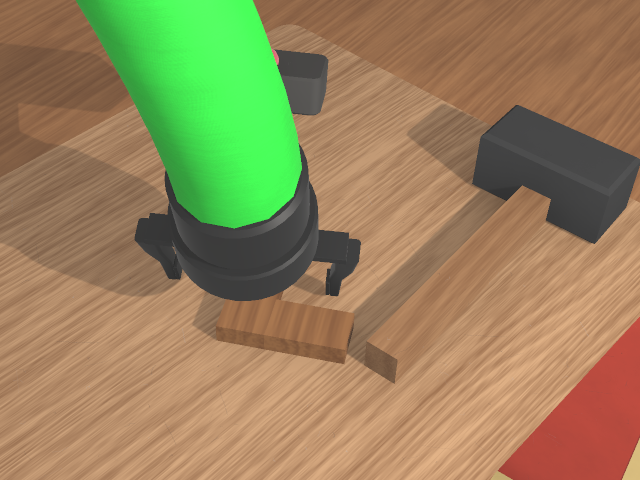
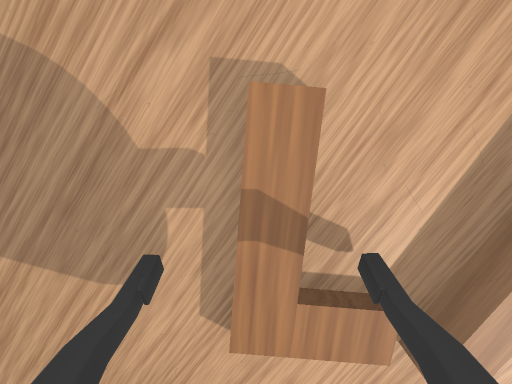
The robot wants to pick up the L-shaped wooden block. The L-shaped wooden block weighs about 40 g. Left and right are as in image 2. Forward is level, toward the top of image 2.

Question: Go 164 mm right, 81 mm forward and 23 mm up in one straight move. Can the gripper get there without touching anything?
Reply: No.
